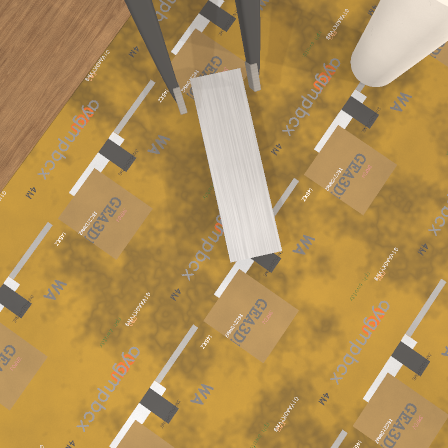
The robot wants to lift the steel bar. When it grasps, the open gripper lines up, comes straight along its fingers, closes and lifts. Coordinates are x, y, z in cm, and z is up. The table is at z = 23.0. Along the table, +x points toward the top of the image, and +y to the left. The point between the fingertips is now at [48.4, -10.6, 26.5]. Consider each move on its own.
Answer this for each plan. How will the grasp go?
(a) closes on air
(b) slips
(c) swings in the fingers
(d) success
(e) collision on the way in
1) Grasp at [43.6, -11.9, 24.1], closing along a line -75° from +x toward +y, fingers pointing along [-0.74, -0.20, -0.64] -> d
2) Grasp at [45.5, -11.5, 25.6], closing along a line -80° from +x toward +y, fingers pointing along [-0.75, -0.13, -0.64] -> b
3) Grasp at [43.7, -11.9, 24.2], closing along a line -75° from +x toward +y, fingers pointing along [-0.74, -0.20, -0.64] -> d
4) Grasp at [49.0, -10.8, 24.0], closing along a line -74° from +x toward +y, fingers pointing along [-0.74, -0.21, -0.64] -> c
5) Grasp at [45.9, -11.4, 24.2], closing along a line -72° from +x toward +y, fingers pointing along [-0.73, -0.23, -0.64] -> c
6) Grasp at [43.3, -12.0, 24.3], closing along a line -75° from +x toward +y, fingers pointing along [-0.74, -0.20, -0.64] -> d
